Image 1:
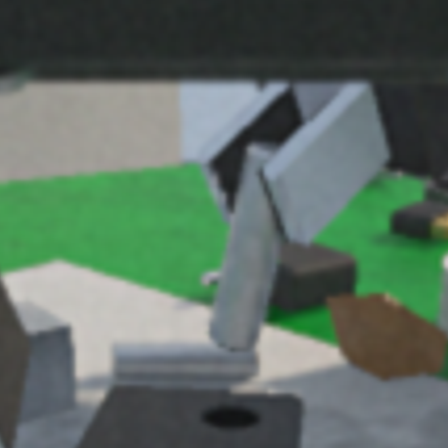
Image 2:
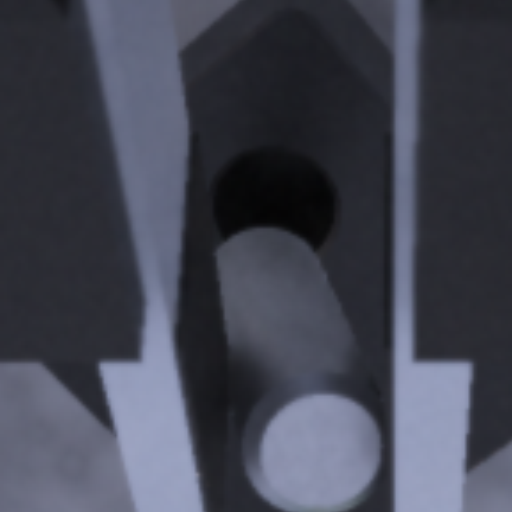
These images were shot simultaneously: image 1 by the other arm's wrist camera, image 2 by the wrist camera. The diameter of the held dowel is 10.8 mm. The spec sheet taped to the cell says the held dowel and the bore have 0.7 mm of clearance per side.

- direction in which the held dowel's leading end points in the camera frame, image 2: [-0.16, -0.41, 0.90]
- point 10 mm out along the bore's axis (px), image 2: (267, 250)
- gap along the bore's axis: 17 mm
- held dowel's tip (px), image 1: (231, 343)
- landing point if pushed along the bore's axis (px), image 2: (273, 213)
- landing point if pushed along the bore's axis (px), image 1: (231, 416)

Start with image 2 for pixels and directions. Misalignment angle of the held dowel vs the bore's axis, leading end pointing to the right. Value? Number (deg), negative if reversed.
-8

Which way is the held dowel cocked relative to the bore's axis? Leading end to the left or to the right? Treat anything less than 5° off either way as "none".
left
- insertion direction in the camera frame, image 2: [0.00, -0.52, 0.85]
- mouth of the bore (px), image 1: (231, 416)
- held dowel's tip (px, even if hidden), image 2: (263, 282)
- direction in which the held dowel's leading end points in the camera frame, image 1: [-0.25, 0.86, 0.44]
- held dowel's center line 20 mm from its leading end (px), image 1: (252, 254)

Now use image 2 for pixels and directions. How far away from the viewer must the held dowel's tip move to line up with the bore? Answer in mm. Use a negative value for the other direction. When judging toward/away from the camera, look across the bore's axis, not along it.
0

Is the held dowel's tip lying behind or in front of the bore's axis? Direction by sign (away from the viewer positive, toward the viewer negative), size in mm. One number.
0
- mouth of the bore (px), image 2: (273, 211)
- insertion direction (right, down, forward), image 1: [-0.05, 0.89, 0.45]

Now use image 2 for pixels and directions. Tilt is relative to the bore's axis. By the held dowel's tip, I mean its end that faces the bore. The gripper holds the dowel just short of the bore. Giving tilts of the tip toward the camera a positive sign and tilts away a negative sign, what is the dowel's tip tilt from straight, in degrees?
-8°

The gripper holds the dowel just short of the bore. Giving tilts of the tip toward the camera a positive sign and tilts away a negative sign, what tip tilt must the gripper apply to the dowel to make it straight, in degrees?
+8°
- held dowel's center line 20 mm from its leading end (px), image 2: (287, 352)
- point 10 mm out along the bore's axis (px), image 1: (232, 374)

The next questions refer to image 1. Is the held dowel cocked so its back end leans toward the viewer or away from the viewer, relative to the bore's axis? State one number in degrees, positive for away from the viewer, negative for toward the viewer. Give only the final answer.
-2

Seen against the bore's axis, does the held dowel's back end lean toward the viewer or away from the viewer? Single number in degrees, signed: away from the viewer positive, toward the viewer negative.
-2
